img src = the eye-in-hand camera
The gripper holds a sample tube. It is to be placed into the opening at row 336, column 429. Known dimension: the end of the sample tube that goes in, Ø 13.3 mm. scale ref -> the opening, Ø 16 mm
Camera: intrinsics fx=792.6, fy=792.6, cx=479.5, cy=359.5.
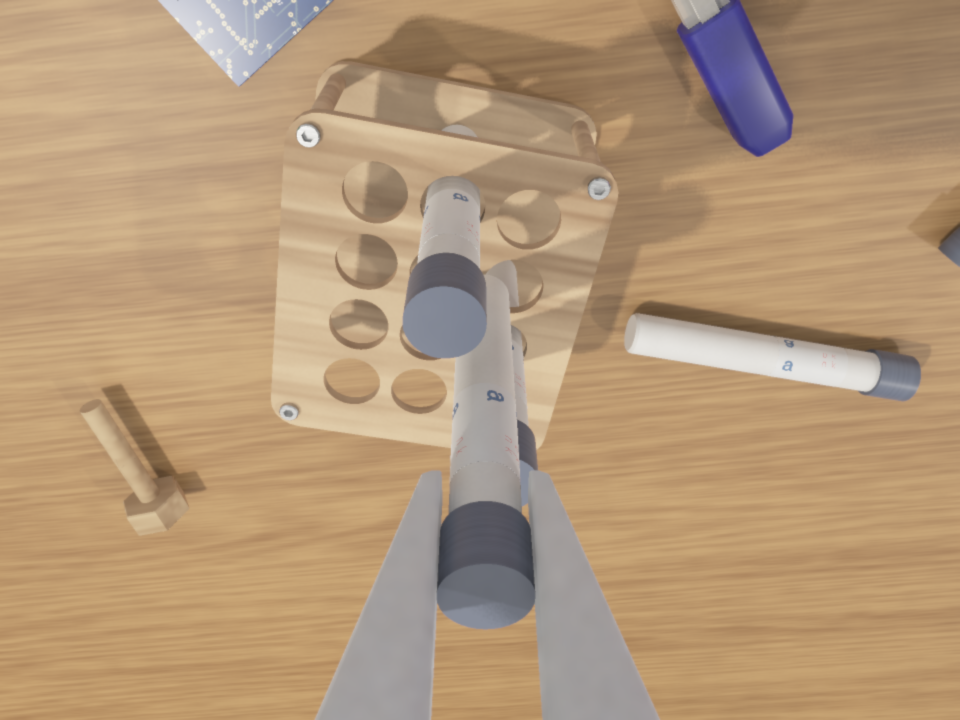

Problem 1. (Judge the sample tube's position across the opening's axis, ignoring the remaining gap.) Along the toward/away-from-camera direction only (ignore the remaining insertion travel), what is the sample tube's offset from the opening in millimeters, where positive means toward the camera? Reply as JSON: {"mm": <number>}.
{"mm": 13.7}
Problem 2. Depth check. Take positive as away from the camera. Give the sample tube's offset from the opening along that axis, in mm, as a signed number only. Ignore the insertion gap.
-13.7
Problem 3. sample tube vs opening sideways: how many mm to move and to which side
14.0 mm, left
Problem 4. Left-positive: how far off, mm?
-14.0 mm
